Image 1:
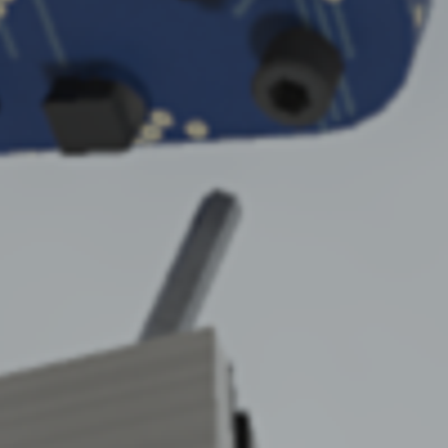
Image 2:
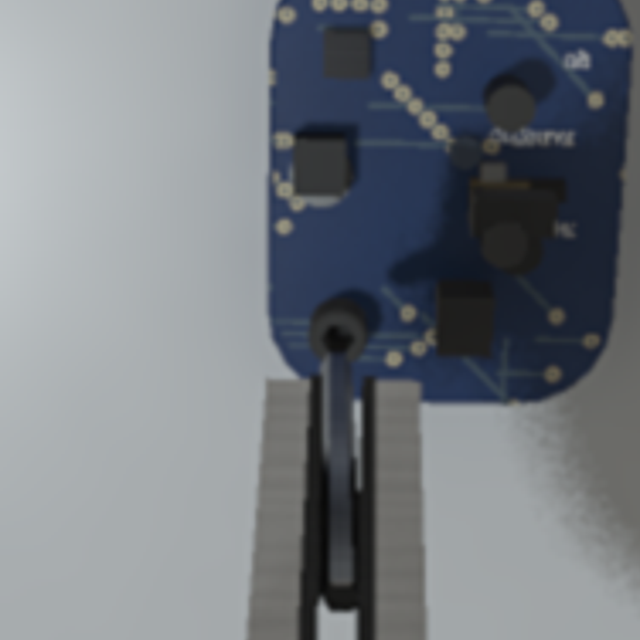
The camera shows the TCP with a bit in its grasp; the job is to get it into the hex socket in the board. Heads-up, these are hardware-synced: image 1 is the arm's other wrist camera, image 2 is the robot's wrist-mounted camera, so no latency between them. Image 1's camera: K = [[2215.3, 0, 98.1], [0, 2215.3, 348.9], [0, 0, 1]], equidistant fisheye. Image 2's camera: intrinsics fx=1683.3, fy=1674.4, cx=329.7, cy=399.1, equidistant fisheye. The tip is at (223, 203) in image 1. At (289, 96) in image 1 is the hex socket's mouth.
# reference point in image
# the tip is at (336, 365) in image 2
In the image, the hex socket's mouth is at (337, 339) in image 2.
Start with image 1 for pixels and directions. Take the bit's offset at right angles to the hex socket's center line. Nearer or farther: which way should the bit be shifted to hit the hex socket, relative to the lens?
Nearer
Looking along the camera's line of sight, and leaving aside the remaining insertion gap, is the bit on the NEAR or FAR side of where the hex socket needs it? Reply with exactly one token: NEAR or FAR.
FAR
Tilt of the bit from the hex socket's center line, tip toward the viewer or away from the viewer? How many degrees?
1.1° away
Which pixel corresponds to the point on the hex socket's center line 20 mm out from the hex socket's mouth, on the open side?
(224, 253)
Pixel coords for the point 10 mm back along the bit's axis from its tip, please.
(186, 285)
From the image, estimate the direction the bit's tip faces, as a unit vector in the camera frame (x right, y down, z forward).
[0.31, -0.66, 0.68]
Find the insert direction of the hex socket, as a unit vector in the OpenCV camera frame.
[0.31, -0.68, 0.67]
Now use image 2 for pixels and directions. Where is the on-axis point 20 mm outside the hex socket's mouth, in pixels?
(335, 404)
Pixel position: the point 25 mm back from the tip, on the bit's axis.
(338, 461)
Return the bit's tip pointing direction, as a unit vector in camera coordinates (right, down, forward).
[0.00, -0.38, 0.93]
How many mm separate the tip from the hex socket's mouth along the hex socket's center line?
13.8 mm
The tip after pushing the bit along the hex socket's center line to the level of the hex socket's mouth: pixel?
(337, 323)
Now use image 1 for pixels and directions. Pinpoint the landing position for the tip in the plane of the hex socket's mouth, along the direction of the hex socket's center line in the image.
(267, 99)
